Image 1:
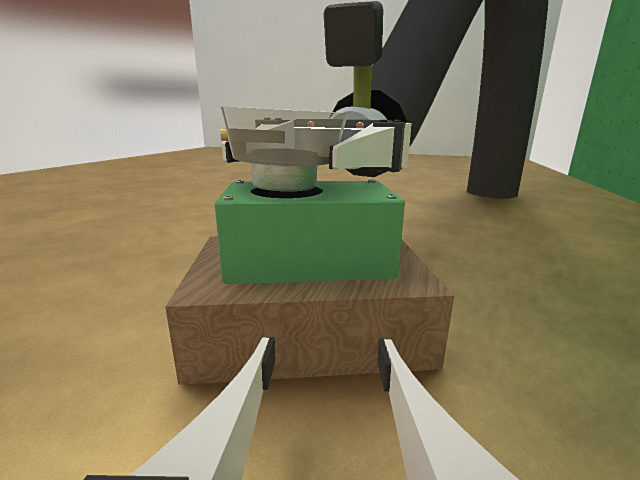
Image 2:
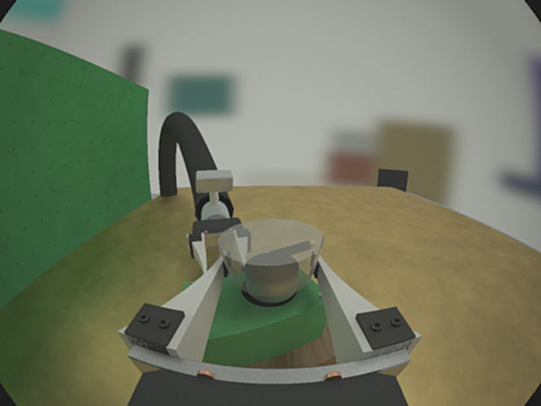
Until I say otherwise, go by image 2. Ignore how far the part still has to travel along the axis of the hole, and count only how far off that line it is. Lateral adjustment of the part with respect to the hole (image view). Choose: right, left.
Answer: Left
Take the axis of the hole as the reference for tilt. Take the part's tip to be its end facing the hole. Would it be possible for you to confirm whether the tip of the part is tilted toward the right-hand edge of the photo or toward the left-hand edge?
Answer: It is tilted toward the right-hand edge.
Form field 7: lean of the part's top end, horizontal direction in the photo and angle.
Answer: Left, 2°
